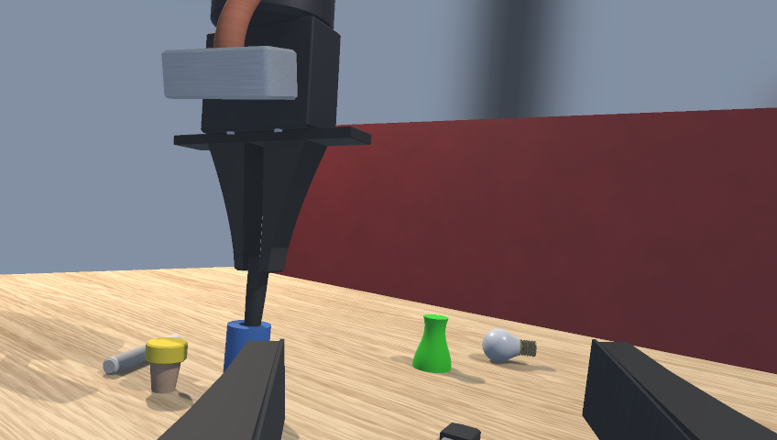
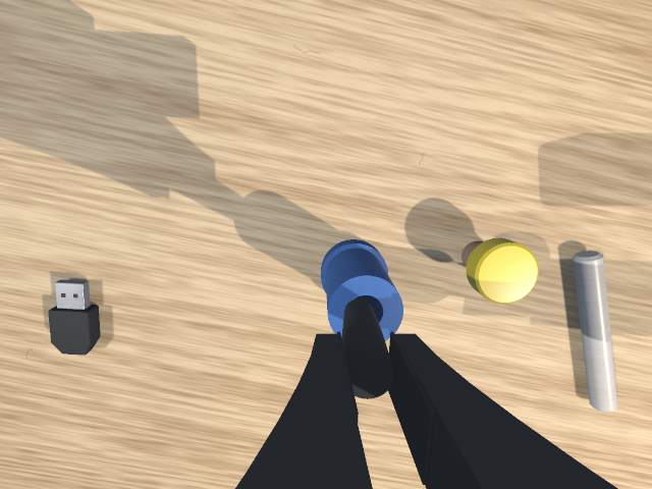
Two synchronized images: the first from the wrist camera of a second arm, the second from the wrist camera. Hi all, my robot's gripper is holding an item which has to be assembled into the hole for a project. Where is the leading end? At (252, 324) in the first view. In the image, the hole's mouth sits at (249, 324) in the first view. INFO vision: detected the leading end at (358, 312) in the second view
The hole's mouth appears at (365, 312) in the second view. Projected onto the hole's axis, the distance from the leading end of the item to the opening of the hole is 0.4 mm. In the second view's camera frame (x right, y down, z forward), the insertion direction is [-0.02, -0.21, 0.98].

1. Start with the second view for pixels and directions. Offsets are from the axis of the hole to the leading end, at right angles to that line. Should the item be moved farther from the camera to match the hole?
Yes

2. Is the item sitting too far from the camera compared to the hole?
No

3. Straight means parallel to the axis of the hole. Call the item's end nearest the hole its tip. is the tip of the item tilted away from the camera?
yes

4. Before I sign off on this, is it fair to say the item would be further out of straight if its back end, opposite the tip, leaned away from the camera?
No

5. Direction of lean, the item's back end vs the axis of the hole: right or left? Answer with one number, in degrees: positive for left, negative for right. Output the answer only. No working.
2.4
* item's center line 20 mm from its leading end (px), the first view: (256, 290)
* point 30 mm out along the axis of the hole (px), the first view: (253, 272)
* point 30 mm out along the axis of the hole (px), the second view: (379, 358)
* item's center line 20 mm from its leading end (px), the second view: (362, 339)
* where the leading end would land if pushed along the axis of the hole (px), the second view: (358, 312)
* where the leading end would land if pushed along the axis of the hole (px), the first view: (252, 325)

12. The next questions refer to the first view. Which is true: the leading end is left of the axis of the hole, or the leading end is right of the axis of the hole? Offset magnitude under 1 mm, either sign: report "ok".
right

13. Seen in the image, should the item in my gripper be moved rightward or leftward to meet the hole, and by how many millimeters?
Leftward, 1.7 mm

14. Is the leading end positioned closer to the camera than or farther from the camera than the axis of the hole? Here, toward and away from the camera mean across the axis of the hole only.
closer

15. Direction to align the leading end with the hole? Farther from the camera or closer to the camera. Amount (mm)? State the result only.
1.4 mm farther
